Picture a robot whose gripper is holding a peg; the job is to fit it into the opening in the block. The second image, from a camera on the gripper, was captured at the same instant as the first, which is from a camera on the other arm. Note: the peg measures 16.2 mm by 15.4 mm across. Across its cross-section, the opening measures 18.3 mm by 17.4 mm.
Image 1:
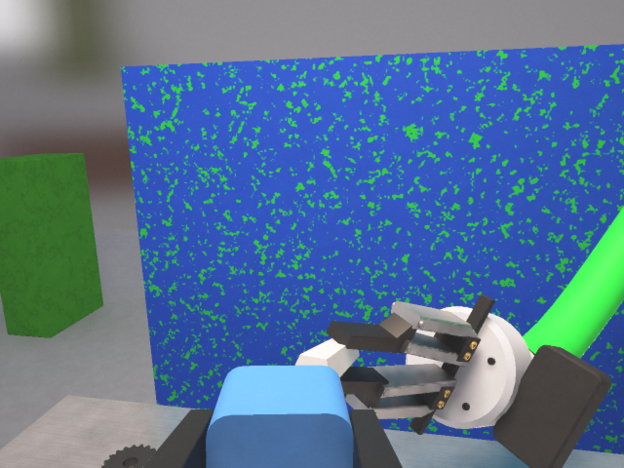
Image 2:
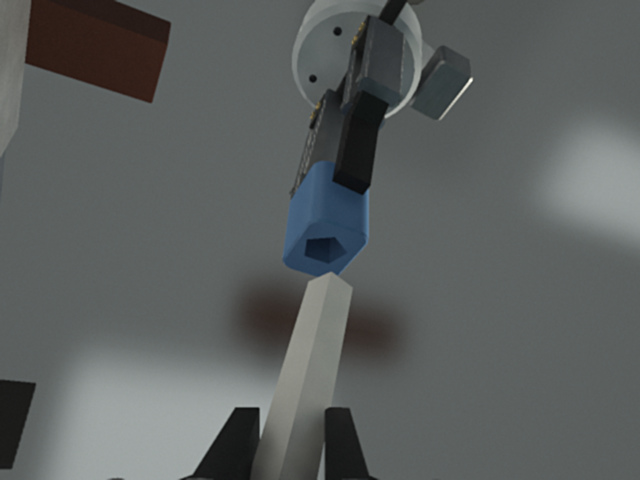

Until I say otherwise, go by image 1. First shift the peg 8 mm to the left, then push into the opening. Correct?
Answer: No. Tilt the peg's back end 13° to the left and 14° toward the viewer, pivoting on its tip. Roll it 25° clockwise, as seen from its back end. Then make that move, and push it straight in.
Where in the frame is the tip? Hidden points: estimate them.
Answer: (310, 375)
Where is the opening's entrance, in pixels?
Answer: (287, 405)
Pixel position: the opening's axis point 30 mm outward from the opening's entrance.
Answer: (288, 369)
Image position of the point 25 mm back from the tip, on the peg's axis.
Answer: (322, 366)
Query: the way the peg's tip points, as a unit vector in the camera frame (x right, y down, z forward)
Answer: [-0.20, -0.13, -0.97]
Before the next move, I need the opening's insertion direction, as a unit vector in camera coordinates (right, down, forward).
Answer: [0.04, 0.11, -0.99]
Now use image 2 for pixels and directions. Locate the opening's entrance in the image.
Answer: (324, 250)
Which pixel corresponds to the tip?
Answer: (330, 290)
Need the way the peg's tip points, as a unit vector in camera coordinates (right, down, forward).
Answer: [0.17, -0.54, 0.83]
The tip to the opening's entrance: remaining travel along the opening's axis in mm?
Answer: 24 mm
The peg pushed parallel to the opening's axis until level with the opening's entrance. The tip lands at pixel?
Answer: (333, 238)
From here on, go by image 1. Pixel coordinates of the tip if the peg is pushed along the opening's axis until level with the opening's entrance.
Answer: (313, 405)
